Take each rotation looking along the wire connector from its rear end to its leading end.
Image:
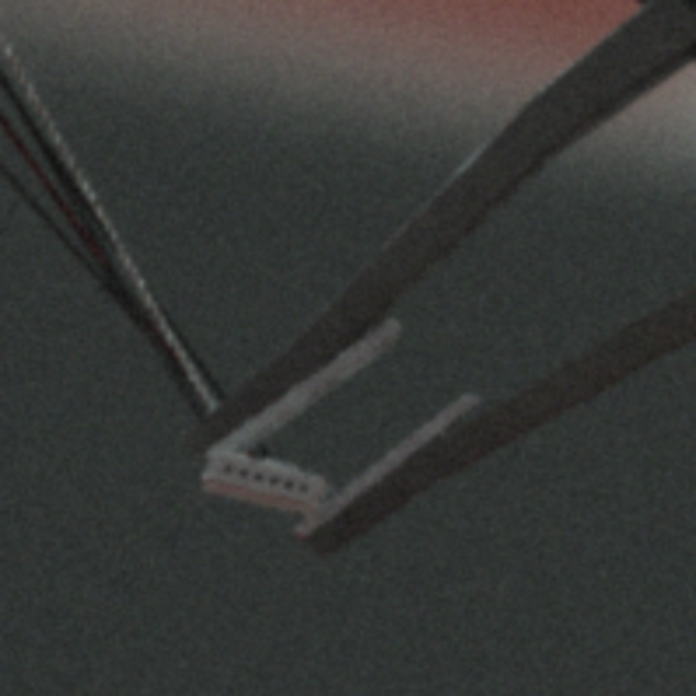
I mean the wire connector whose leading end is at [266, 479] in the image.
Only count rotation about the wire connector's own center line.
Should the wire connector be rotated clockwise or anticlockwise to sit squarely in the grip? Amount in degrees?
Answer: Anticlockwise, 26°
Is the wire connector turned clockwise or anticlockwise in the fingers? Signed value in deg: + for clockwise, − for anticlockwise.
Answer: 26
